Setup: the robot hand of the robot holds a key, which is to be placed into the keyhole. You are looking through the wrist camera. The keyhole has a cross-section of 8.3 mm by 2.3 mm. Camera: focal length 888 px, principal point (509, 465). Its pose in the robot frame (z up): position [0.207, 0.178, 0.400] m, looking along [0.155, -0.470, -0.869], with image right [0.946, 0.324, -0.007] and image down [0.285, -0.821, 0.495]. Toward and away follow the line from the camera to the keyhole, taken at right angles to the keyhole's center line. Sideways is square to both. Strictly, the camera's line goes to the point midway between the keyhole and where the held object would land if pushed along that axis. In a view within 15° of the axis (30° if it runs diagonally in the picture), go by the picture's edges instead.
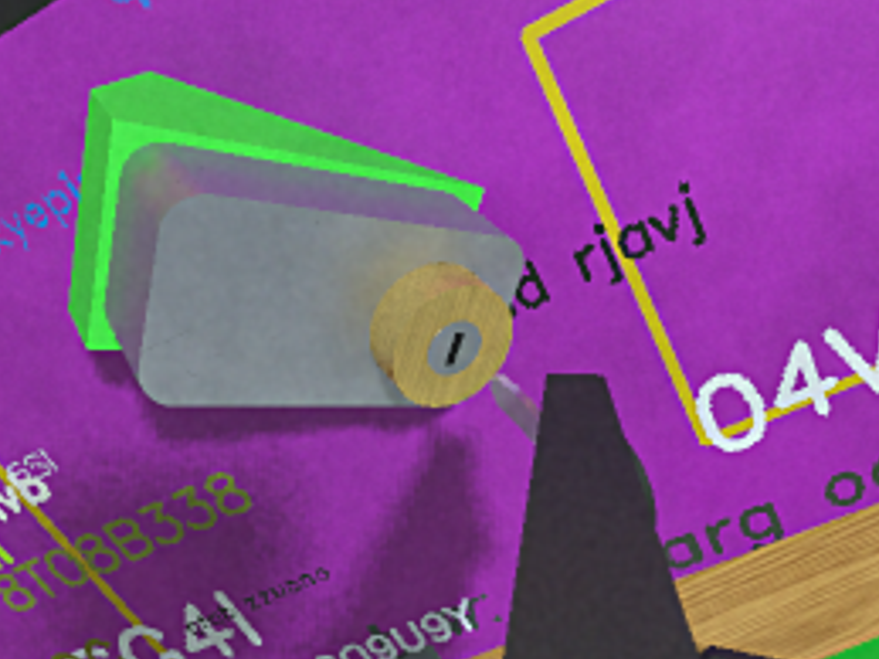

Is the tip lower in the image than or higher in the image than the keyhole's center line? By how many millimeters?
0.9 mm higher

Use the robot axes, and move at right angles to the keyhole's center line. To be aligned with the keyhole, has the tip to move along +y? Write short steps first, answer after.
Move toward the bottom of the picture ≈ 0.9 mm, along [-0.45, -0.84, 0.31]
Move to the far side ≈ 5.0 mm, along [0.69, -0.55, -0.47]
y: 0.9 × -0.84 + 5.0 × -0.55 = -3.5 mm
=> no

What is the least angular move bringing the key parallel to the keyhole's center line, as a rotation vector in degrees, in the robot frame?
[0, 0, 0]

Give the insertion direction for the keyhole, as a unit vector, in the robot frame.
[-0.56, 0.00, -0.83]

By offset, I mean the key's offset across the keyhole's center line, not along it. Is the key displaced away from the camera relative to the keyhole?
No

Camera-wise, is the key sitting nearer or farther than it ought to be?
nearer

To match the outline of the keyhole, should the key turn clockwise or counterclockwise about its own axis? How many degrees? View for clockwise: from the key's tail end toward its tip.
Unclear from this view: somewhere between 30 degrees clockwise and 1 degree counterclockwise. A closer look or another angle would help.

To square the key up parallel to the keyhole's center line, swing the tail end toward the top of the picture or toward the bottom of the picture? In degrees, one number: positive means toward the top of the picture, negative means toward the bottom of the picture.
0
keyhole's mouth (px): (454, 348)
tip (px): (493, 381)
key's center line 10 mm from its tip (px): (520, 407)
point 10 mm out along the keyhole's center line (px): (477, 371)
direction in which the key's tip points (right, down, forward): [-0.53, -0.57, 0.63]
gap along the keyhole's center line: 20.5 mm
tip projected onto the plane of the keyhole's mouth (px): (445, 333)
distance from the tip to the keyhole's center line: 5.1 mm
